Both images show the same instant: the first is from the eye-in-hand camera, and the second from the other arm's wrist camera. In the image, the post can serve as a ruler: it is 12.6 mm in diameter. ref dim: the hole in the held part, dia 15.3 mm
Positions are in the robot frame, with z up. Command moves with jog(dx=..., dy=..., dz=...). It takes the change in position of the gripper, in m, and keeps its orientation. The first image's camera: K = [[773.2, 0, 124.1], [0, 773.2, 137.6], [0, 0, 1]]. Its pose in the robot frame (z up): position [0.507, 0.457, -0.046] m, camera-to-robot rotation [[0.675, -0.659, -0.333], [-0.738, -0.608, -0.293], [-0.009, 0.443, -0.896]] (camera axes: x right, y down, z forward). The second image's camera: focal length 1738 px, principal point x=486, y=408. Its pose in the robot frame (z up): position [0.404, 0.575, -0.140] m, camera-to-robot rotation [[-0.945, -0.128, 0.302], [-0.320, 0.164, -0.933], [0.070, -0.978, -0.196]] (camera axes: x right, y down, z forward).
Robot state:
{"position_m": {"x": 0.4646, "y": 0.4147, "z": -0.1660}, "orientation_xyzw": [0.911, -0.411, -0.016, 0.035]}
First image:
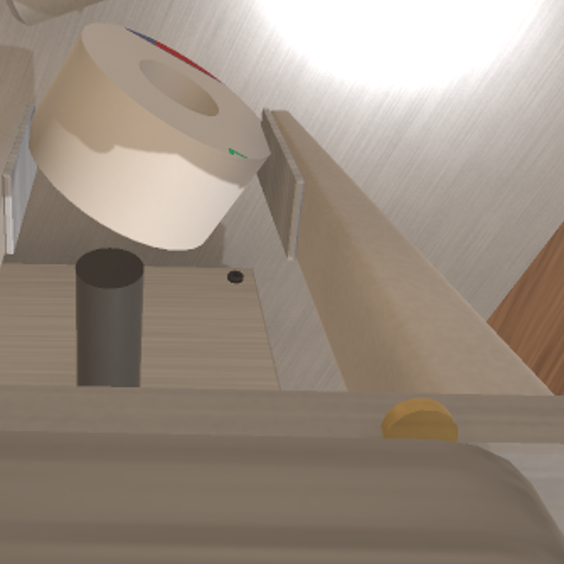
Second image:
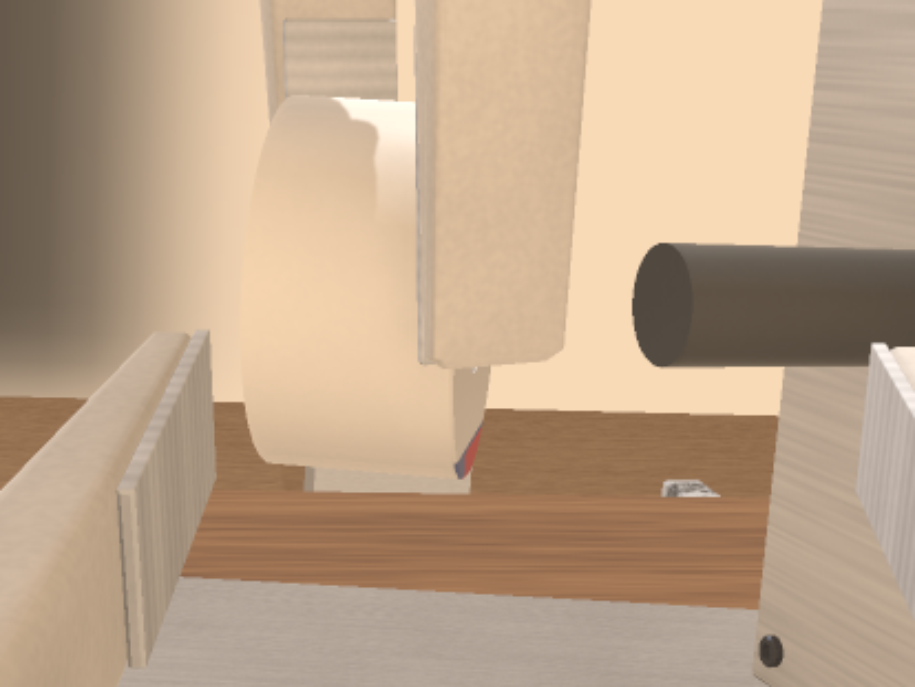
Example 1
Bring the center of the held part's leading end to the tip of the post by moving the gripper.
jog(dx=-0.0156, dy=-0.0116, dz=-0.0005)
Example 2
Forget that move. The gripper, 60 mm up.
jog(dx=0.0000, dy=0.0000, dz=0.0600)
